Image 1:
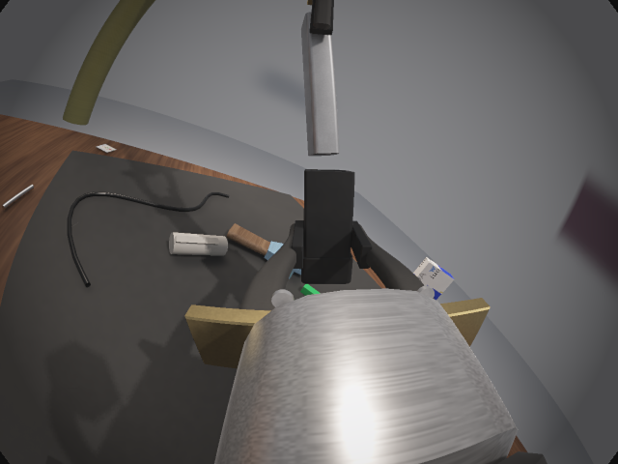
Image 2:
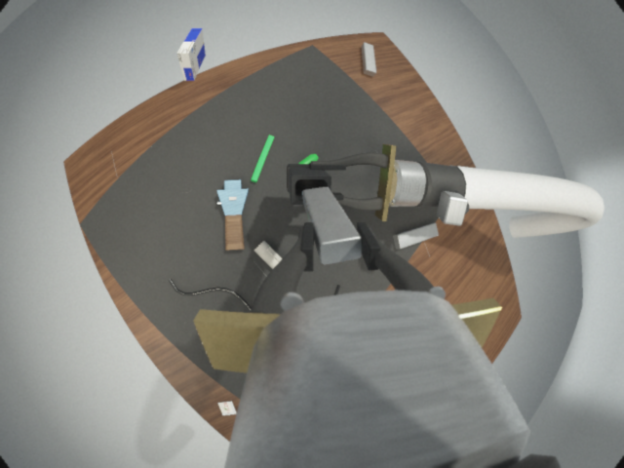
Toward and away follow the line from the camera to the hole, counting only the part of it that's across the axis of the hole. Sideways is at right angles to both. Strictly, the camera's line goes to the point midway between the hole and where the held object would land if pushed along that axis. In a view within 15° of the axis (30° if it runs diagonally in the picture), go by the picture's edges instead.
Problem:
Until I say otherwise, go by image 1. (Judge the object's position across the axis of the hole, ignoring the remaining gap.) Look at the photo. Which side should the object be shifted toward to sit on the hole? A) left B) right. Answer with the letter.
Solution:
B
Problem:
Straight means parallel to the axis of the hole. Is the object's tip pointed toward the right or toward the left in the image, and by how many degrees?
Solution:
Toward the right, 3°
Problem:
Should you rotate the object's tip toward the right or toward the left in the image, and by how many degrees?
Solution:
Toward the left, 3°
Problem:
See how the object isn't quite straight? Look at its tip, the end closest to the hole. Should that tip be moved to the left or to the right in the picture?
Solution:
Left
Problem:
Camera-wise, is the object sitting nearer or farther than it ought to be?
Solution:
nearer
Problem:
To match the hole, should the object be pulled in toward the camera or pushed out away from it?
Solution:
Pushed out
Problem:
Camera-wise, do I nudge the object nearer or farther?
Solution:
farther
